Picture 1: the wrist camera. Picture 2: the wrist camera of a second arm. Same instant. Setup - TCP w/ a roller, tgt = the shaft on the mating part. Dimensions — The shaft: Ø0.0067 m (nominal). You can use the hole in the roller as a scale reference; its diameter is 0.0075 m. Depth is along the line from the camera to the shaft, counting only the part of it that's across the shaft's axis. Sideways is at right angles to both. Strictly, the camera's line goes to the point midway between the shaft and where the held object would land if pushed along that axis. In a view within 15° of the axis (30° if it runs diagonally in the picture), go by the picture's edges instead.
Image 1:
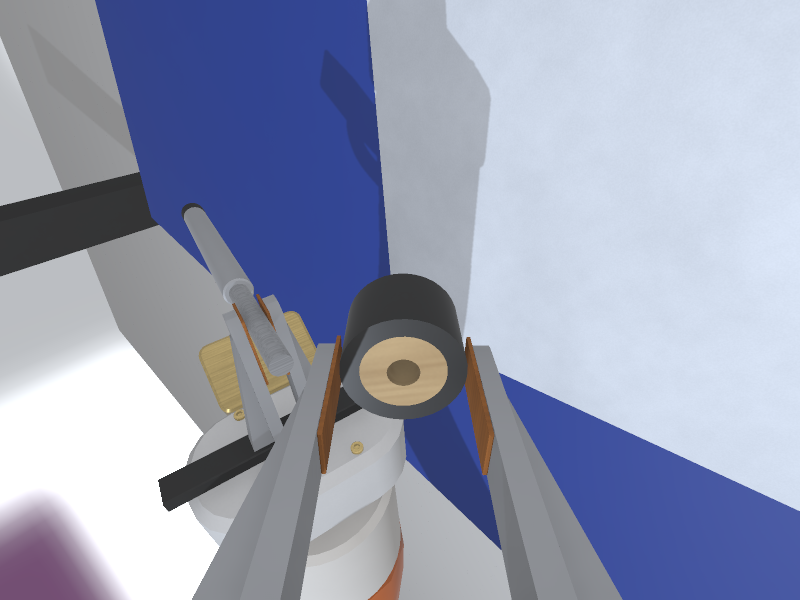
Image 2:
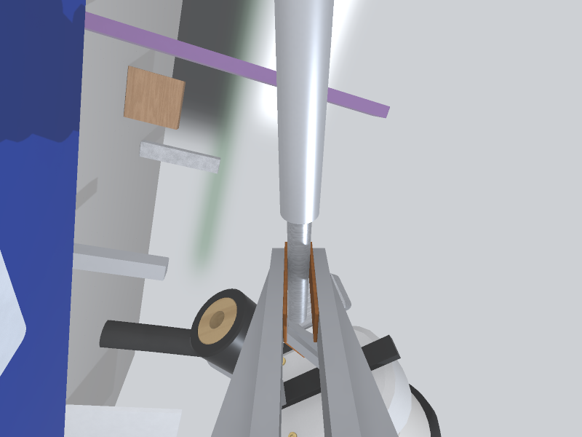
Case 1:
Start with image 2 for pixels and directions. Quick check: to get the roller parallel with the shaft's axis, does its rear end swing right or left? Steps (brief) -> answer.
Leading end at (216, 319)
10 mm back along its center line: (232, 330)
If it were straight, that would be at (220, 333)
The difference has a component of 12.6 px right
At about 2.48 px/mm, that's 12.6 / 2.48 = 5.1 mm
Its rear end leans asin(5.1 / 10) = 31° that way, so its leading end points left
Answer: Left
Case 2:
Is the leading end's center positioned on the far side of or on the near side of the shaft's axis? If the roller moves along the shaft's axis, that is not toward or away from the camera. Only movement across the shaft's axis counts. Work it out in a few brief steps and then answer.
Leading end at (216, 319), shaft at (297, 315)
Gap along the axis ≈ 11.5 mm
Pushed straight on, it lands at (212, 301)
Its miss has a component of 27.3 px to the far side
Scale that way ≈ 2.29 px/mm
Offset = 27.3 / 2.29 = 11.9 mm
Answer: Far side
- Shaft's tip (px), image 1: (281, 365)
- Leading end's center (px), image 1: (402, 320)
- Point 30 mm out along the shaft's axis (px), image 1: (325, 441)
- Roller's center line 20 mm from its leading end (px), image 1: (403, 368)
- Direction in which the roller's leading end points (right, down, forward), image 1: [0.00, -0.51, 0.86]
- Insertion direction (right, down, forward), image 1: [-0.51, -0.43, 0.74]
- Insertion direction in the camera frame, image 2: [0.00, -0.78, -0.63]
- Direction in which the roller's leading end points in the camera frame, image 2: [-0.51, -0.63, -0.59]
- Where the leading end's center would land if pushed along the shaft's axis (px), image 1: (381, 301)
